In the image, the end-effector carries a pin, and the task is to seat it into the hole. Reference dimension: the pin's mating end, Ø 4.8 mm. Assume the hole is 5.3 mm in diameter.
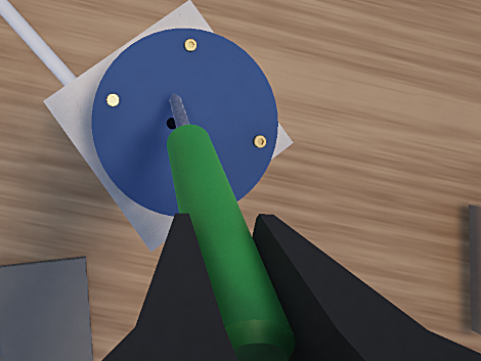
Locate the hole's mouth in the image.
[172, 123]
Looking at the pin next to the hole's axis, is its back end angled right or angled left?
left
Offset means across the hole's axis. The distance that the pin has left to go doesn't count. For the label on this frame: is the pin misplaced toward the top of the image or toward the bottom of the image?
Top
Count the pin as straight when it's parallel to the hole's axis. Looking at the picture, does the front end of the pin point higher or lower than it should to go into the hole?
higher
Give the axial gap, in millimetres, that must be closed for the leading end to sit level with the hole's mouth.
Can't tell exactly from nearly end-on: about 0 to 4 mm. A side view would settle it.
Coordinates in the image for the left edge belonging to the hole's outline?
[166, 123]
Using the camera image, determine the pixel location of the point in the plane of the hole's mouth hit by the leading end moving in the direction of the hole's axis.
[173, 93]
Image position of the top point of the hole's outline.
[172, 117]
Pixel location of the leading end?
[173, 93]
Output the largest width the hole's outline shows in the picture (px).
12 px
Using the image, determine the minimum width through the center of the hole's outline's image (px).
12 px
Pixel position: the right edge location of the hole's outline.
[178, 123]
